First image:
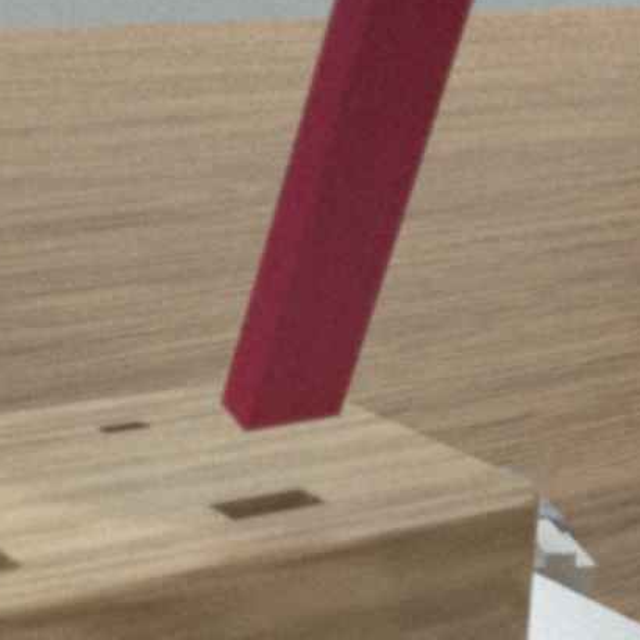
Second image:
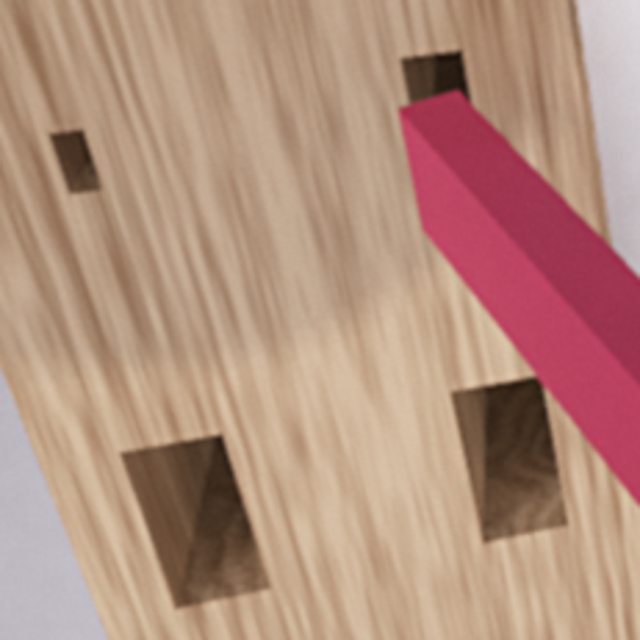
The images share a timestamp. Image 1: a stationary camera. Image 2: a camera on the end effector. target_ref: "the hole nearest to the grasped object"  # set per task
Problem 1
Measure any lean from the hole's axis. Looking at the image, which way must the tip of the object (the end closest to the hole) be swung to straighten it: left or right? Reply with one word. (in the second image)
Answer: right
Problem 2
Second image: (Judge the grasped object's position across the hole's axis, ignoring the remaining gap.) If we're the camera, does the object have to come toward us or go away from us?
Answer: away from us
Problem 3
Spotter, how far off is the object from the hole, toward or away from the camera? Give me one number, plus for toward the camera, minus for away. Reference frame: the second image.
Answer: +0.8 mm
